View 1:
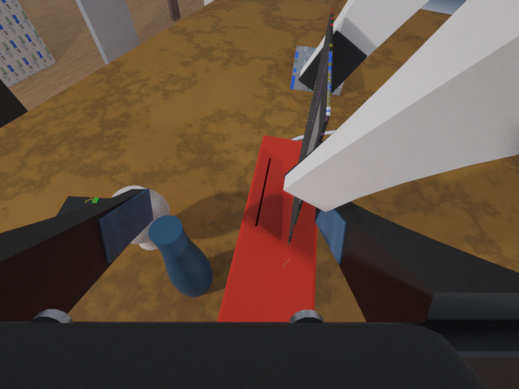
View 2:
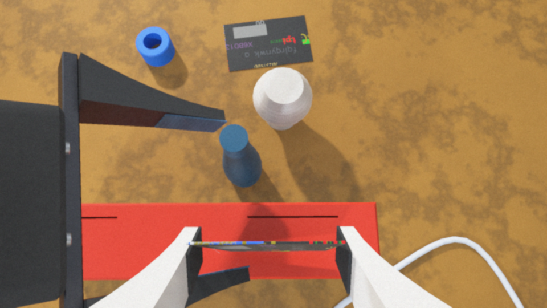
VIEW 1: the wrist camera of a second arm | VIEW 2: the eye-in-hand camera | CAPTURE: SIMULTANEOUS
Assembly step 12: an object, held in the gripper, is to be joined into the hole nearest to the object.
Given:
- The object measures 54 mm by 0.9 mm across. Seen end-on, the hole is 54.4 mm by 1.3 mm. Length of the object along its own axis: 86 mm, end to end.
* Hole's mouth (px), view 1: (263, 188)
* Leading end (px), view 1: (293, 201)
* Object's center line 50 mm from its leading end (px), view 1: (308, 141)
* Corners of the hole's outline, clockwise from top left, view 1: (269, 158), (270, 159), (257, 224), (255, 224)
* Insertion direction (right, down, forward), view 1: [-0.05, 0.57, 0.82]
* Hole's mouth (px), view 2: (292, 216)
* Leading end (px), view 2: (277, 250)
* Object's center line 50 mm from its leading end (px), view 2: (271, 246)
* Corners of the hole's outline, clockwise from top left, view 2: (248, 216), (336, 215), (336, 217), (248, 218)
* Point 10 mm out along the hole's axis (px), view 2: (293, 215)
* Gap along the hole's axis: 4.6 mm
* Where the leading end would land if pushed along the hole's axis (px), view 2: (277, 250)
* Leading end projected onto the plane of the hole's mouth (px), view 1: (292, 206)
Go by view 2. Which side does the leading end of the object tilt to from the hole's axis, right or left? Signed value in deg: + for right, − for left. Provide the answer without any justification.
4
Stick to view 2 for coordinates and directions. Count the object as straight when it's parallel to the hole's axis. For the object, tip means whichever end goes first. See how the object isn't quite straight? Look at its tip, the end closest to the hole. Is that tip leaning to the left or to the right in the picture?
Right
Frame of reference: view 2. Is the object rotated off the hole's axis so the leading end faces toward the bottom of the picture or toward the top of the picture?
Down
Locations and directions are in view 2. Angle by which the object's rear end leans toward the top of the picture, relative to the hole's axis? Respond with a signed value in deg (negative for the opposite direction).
2
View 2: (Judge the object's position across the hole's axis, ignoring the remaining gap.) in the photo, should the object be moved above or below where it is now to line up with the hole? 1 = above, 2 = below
1
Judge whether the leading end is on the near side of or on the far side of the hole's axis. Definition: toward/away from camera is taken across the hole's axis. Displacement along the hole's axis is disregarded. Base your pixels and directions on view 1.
Near side
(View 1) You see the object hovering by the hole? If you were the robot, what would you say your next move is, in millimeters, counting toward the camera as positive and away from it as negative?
-8.8 mm
